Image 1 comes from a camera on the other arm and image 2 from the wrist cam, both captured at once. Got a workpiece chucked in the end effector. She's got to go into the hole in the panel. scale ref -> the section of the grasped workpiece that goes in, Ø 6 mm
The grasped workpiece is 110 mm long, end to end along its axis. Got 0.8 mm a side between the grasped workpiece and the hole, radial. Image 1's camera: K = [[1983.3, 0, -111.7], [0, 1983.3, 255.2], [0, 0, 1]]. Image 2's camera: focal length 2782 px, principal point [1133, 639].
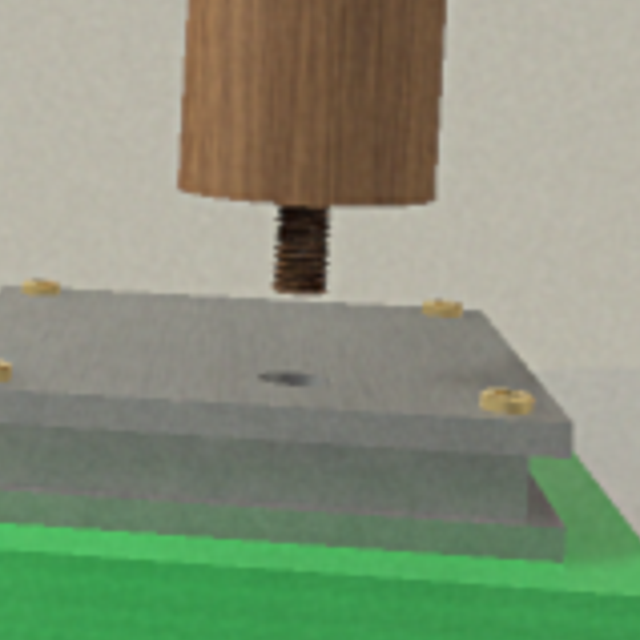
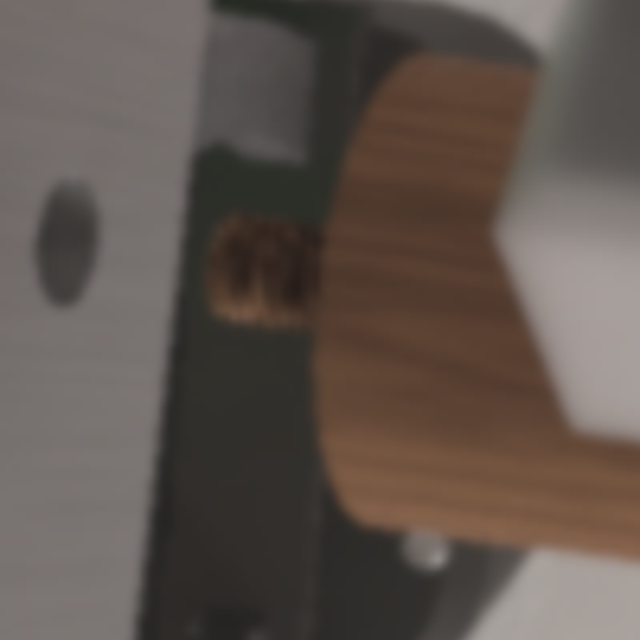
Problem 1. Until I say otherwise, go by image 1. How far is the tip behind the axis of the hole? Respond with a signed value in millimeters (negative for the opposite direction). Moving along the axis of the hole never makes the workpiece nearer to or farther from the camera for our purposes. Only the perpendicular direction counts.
0.0

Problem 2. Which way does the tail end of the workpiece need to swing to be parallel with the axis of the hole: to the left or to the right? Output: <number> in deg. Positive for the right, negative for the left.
0
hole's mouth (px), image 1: [294, 379]
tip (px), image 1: [299, 291]
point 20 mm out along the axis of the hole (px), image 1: [305, 188]
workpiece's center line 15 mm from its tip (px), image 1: [307, 147]
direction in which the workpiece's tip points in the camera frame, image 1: [-0.03, 0.99, 0.13]
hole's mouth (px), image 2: [68, 241]
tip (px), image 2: [228, 265]
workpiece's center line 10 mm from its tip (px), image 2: [402, 291]
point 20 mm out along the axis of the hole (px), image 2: [416, 293]
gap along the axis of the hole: 9.2 mm
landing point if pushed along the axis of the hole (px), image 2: [68, 241]
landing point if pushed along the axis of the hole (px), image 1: [294, 379]
